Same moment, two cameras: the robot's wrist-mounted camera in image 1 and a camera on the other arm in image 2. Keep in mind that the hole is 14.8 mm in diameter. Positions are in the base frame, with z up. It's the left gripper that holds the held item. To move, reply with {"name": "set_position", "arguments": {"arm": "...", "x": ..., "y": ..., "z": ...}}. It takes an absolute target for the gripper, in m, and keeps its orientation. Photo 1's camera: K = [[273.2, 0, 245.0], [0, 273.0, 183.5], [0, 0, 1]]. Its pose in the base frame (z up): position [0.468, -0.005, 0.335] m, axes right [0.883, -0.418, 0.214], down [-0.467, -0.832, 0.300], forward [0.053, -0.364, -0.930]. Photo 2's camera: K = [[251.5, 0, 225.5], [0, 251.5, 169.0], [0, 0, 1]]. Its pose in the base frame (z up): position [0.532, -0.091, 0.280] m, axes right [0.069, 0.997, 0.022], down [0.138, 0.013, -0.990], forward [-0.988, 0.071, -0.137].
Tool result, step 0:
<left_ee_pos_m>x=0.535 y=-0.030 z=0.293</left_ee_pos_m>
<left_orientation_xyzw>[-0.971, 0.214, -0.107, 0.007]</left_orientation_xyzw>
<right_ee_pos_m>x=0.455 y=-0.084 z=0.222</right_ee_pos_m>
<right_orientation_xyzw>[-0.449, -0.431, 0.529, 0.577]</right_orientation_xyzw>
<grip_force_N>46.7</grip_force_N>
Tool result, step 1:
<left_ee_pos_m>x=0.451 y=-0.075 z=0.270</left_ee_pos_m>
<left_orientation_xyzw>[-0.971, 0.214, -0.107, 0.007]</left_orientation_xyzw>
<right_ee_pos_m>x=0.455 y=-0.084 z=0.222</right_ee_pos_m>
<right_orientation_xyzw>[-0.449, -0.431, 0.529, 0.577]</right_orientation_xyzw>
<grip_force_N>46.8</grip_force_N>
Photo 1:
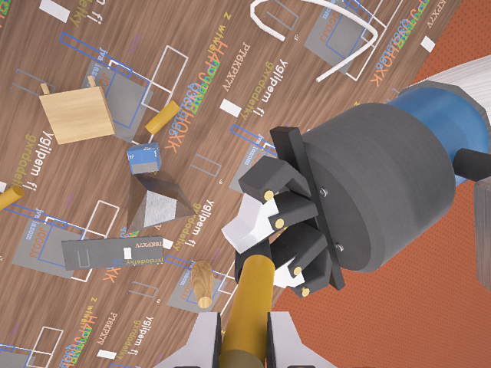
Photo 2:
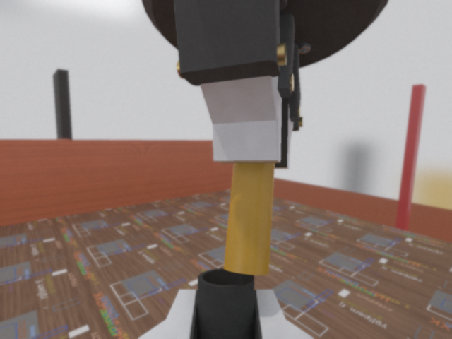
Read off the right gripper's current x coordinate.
0.455 m
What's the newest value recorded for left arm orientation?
[-0.971, 0.214, -0.107, 0.007]
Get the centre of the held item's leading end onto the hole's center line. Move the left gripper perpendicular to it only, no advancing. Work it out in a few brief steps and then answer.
Now at x=0.451 y=-0.075 z=0.270
Move by x=-0.005 y=-0.006 z=-0.001
x: 0.451 - 0.005 = 0.446
y: -0.075 - 0.006 = -0.081
z: 0.270 - 0.001 = 0.269
Final answer: {"name": "set_position", "arguments": {"arm": "left", "x": 0.446, "y": -0.081, "z": 0.269}}
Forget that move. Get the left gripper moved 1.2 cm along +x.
{"name": "set_position", "arguments": {"arm": "left", "x": 0.463, "y": -0.075, "z": 0.270}}
